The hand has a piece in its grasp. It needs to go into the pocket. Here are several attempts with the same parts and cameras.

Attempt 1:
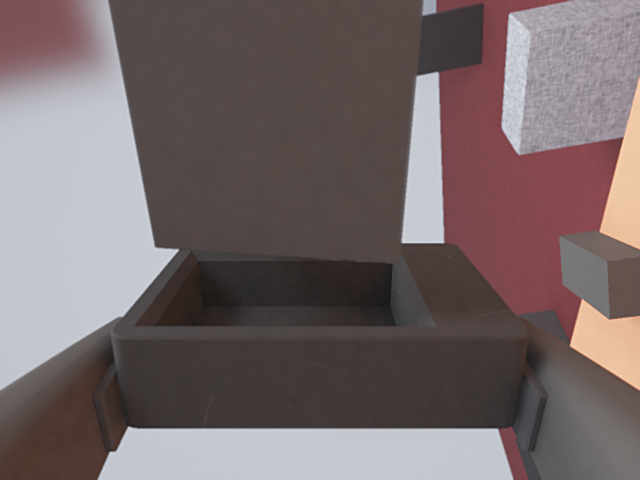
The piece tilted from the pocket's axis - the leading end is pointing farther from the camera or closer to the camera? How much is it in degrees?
Farther, 9 degrees
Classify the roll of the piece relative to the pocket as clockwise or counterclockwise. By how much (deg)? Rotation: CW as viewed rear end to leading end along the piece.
Clockwise, 8 degrees
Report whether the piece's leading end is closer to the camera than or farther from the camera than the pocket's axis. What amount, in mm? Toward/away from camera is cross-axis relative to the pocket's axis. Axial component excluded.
Closer, 3.0 mm
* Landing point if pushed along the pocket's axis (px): [290, 287]

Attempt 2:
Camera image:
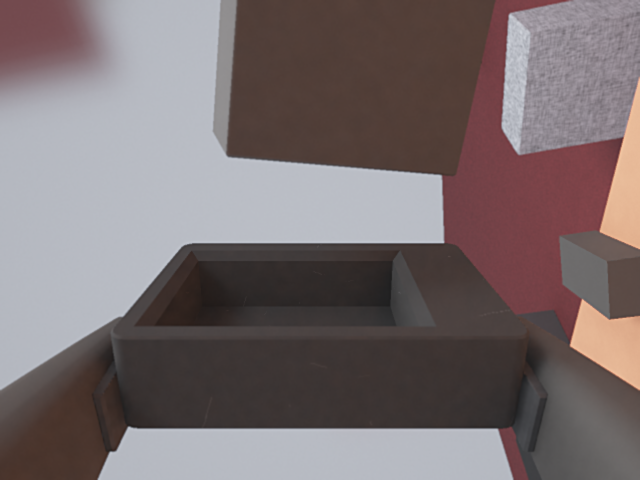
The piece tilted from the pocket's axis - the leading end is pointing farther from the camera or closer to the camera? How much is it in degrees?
0 degrees
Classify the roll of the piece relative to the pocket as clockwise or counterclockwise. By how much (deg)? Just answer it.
Counterclockwise, 16 degrees
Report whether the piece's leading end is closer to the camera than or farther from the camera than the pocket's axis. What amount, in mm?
Farther, 2.6 mm
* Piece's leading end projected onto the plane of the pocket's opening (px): [325, 276]

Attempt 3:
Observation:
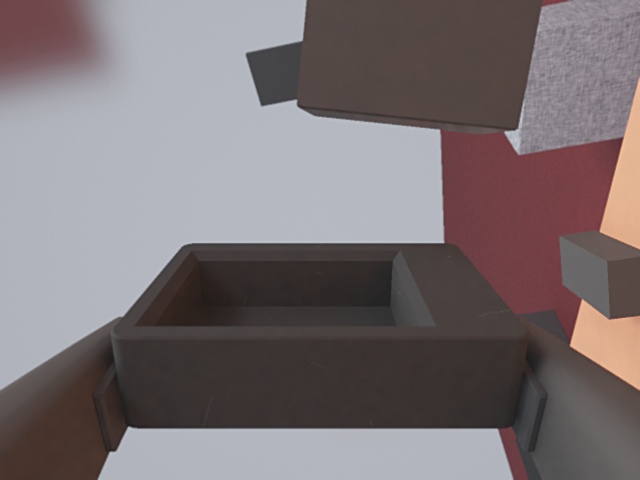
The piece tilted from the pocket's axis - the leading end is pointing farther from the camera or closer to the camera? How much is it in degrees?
Closer, 7 degrees
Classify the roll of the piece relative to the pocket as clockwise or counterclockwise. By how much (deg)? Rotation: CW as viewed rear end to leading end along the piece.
Clockwise, 6 degrees
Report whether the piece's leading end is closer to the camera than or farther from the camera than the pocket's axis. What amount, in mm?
Farther, 16.2 mm
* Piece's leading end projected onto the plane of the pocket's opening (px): [393, 256]

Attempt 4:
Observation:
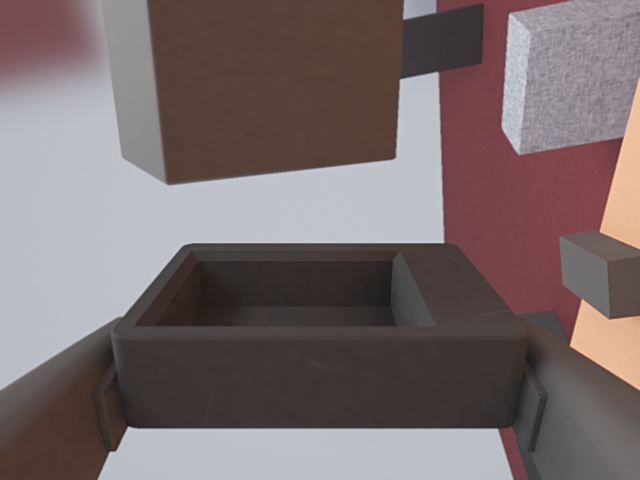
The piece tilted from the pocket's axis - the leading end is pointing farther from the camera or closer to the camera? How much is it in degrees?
0 degrees
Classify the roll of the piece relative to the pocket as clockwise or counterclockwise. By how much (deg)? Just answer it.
Counterclockwise, 33 degrees
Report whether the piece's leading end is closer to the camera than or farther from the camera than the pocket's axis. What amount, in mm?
Closer, 3.5 mm
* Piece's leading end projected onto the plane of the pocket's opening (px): [263, 289]

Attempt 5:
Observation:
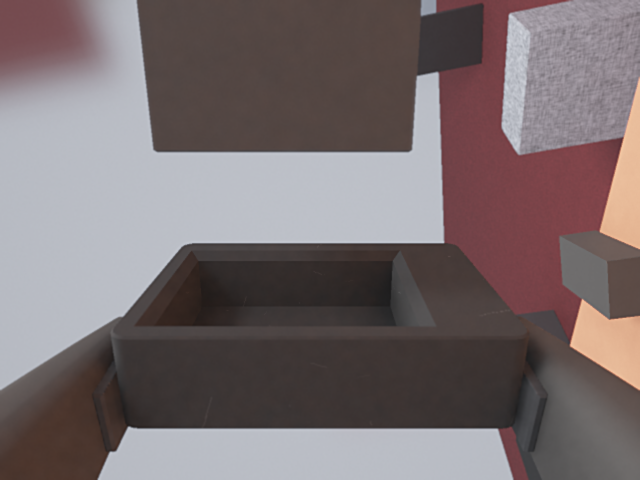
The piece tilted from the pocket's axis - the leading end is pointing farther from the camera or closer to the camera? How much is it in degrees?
0 degrees
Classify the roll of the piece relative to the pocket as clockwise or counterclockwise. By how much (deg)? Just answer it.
0 degrees
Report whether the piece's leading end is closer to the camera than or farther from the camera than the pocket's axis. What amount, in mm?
0.0 mm
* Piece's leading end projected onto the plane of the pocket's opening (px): [291, 281]

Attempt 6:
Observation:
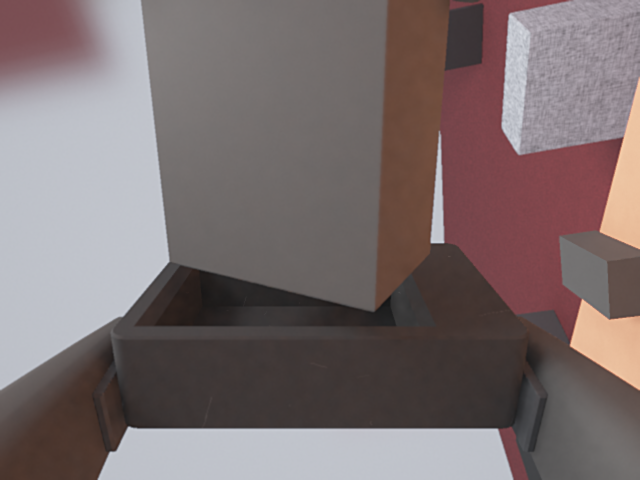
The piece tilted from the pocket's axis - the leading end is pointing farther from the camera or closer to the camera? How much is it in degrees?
0 degrees
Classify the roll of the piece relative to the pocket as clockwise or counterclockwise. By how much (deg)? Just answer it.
Clockwise, 29 degrees
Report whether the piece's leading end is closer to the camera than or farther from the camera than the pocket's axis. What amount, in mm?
Closer, 5.6 mm
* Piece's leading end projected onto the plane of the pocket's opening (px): [303, 292]

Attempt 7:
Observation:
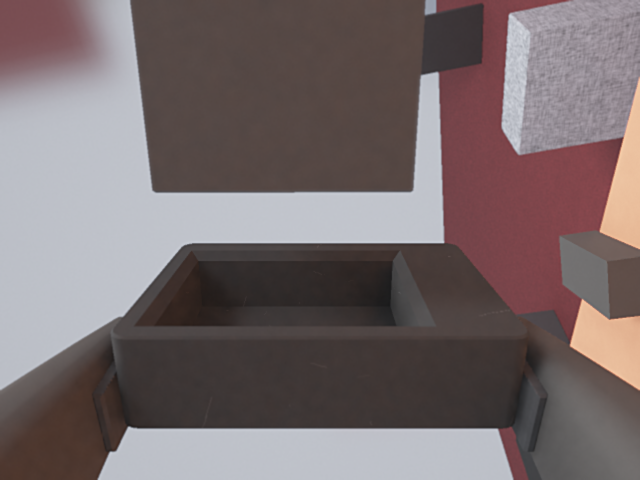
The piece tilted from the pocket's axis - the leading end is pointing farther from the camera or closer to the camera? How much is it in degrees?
0 degrees
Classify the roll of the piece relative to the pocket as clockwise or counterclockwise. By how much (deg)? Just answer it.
0 degrees
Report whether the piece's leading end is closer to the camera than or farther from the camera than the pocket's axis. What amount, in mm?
Closer, 2.7 mm
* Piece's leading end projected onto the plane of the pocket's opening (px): [290, 286]

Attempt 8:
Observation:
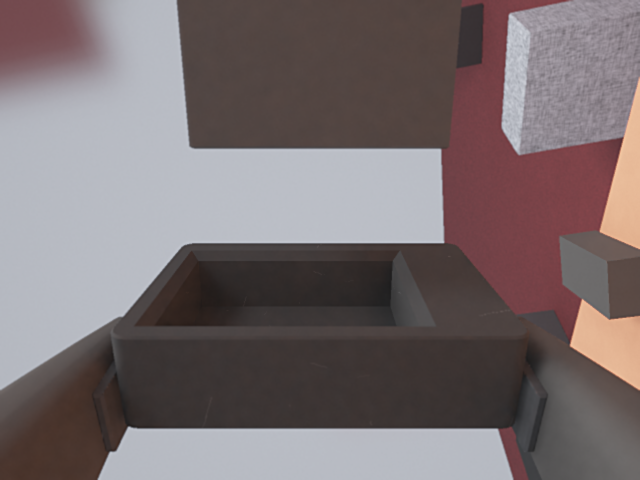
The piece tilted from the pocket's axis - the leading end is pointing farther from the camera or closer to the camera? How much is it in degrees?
0 degrees
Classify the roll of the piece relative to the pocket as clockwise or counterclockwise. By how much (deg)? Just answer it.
Clockwise, 1 degree
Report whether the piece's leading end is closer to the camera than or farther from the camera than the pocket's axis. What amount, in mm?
Closer, 0.3 mm
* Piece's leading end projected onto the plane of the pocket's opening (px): [319, 281]
